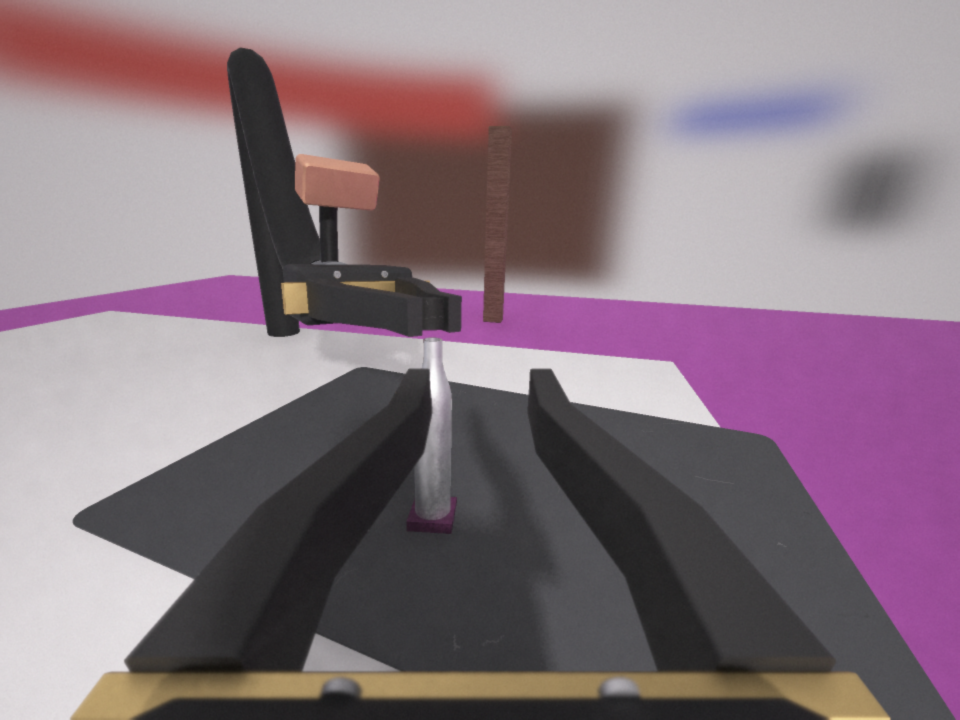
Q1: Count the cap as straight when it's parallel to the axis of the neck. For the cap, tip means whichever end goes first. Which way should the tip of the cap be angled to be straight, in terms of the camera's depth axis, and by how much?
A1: Away from the camera, 4°
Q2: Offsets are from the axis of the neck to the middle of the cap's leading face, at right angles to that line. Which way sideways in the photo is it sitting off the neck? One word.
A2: left
